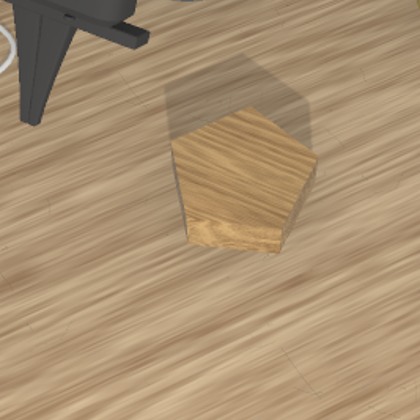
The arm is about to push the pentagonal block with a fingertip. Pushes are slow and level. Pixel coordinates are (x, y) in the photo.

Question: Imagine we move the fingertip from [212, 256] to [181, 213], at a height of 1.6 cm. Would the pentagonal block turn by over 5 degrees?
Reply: Yes

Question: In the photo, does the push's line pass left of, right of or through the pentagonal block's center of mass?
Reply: Left of it

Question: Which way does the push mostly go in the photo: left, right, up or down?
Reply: up
